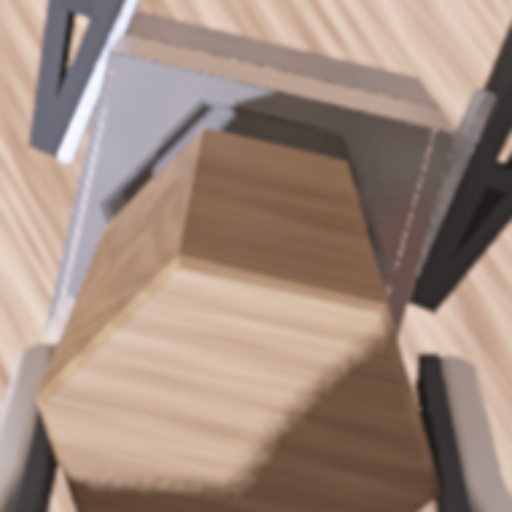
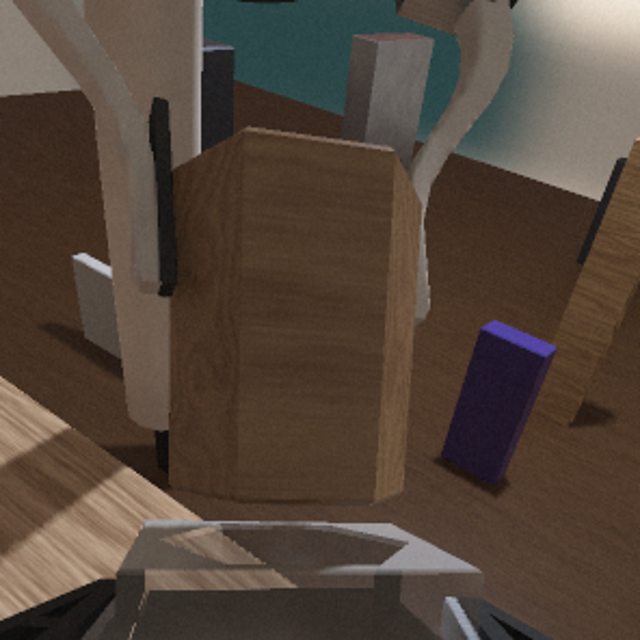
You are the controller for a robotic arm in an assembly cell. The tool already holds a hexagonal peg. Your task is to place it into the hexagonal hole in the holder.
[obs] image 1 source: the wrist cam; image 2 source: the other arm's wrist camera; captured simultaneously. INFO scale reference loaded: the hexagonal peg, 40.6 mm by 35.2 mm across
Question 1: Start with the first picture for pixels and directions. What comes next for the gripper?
It's lined up and straight, so push it straight in.
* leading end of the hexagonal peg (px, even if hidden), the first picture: (245, 259)
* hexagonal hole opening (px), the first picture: (245, 238)
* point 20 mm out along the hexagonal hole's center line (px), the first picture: (243, 293)
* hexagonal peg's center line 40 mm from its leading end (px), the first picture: (240, 401)
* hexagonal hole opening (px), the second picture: (288, 541)
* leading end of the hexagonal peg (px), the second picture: (290, 492)
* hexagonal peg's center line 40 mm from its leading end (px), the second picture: (299, 245)
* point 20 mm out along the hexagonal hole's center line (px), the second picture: (292, 425)
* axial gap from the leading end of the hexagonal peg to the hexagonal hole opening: 8 mm
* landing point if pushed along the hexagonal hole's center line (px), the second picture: (288, 541)
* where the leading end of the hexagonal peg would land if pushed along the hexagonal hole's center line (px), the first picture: (245, 237)
